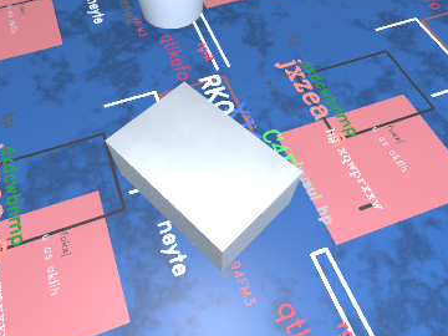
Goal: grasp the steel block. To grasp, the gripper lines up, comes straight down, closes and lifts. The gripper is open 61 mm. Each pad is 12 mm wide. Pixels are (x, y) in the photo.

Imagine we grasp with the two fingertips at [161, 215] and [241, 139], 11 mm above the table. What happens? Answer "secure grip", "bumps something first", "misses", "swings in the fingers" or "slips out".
secure grip
